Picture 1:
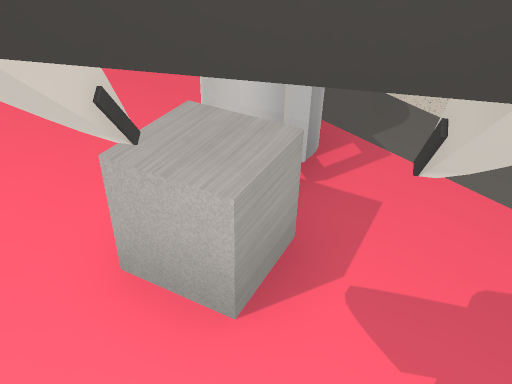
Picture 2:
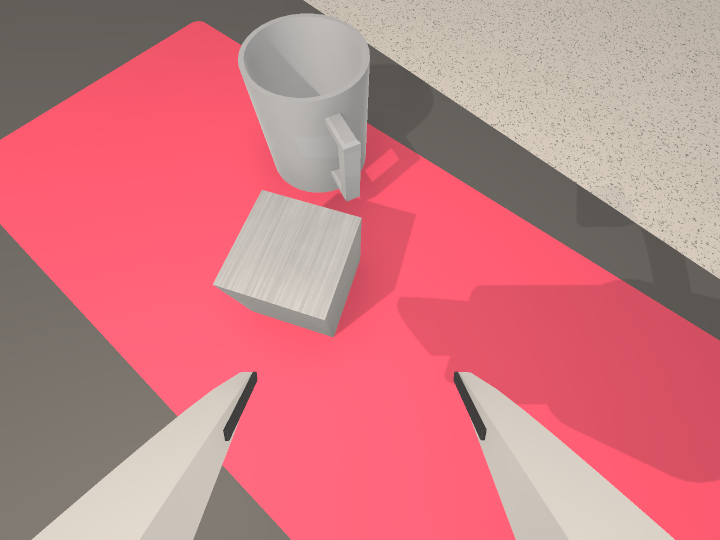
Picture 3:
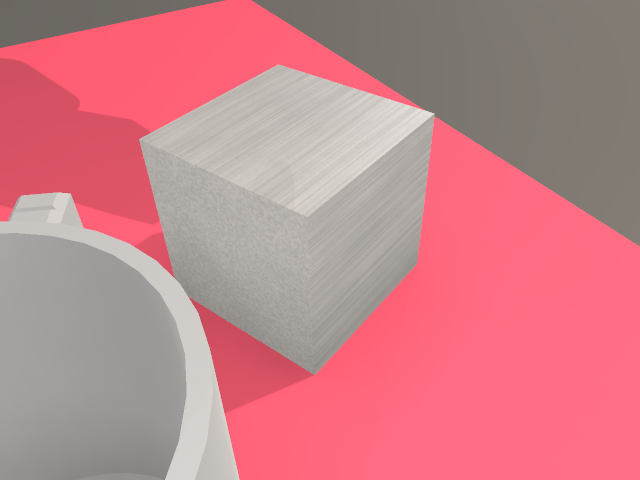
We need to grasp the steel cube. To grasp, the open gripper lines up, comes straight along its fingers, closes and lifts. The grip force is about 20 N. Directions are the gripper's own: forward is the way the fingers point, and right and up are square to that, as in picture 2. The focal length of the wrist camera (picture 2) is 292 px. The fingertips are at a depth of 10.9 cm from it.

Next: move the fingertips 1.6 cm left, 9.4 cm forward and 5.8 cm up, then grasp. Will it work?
No

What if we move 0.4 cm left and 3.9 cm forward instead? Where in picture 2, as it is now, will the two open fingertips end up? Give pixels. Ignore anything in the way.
[274, 322] and [420, 322]

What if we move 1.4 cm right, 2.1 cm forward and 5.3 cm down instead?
[310, 434] and [456, 433]

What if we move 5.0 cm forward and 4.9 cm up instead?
[280, 219] and [432, 220]

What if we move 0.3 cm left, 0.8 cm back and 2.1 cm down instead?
[247, 436] and [445, 435]

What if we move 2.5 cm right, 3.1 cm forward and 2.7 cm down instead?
[332, 379] and [477, 379]

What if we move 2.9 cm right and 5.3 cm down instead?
[337, 476] and [505, 476]

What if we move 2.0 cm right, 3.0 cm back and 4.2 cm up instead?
[284, 308] and [600, 309]
